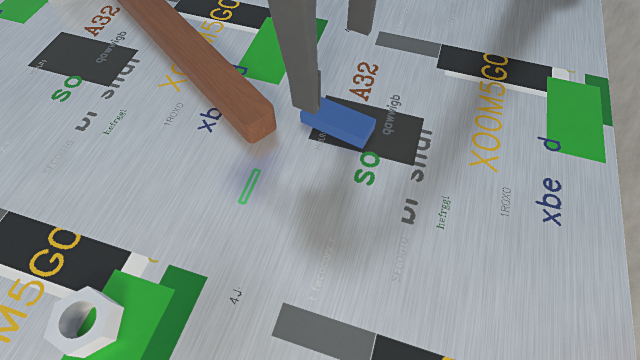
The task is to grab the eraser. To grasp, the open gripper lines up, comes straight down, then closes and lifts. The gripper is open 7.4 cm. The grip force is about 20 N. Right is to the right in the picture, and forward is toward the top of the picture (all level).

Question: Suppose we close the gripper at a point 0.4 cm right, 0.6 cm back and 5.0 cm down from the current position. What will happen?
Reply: It's held firmly, and lifts cleanly.
